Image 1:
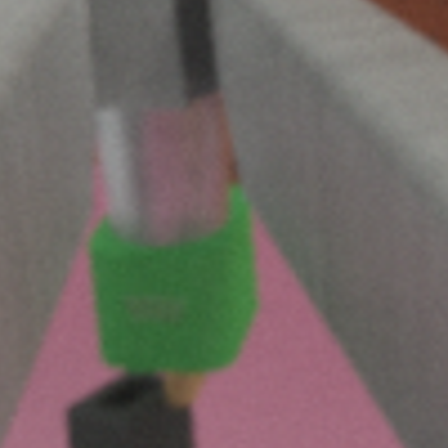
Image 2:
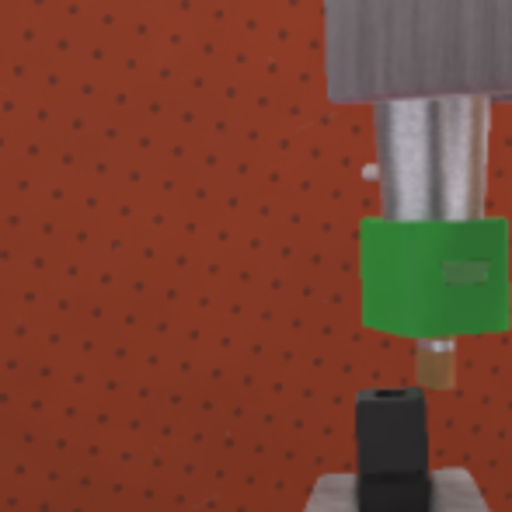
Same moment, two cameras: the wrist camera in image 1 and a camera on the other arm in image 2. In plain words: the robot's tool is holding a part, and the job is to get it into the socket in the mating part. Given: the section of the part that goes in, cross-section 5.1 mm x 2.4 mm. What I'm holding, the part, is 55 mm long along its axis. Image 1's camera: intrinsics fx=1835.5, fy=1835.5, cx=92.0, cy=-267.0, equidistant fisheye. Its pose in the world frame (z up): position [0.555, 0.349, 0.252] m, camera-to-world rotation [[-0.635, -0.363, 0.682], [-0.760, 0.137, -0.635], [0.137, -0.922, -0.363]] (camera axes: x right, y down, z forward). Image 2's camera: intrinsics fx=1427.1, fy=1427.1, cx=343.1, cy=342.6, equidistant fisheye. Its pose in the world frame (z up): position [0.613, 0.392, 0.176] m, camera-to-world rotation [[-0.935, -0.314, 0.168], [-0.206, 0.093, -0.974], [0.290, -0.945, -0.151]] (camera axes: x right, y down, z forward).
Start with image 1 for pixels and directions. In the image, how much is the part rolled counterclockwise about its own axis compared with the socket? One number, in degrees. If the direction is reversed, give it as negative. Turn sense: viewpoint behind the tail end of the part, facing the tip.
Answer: +23

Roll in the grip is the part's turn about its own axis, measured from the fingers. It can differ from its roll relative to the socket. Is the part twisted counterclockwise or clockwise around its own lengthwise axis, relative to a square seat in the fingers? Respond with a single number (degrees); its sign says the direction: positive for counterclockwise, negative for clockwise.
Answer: -16

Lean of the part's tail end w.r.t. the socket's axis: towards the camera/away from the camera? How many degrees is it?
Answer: towards, 3°

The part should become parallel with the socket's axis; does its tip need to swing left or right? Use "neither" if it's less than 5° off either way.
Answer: neither

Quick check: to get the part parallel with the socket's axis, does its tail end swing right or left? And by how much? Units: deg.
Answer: right, 1°

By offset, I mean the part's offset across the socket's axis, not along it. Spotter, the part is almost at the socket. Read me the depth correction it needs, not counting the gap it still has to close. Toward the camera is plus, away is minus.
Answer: -1.0 mm

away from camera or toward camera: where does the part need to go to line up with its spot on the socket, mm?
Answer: away from camera, 1.0 mm
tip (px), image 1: [187, 390]
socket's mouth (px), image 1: [127, 393]
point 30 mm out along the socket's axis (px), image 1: [94, 37]
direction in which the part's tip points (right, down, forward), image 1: [0.10, 0.98, 0.16]
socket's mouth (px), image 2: [390, 393]
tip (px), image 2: [435, 385]
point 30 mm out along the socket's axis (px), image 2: [374, 62]
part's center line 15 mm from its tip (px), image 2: [433, 222]
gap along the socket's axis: 0.3 mm
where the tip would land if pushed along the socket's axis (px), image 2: [435, 388]
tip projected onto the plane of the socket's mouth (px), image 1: [187, 393]

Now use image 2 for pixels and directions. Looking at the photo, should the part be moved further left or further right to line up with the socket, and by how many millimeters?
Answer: Further left, 4.2 mm

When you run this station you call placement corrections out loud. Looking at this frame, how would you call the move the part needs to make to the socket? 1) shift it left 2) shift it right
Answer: 1
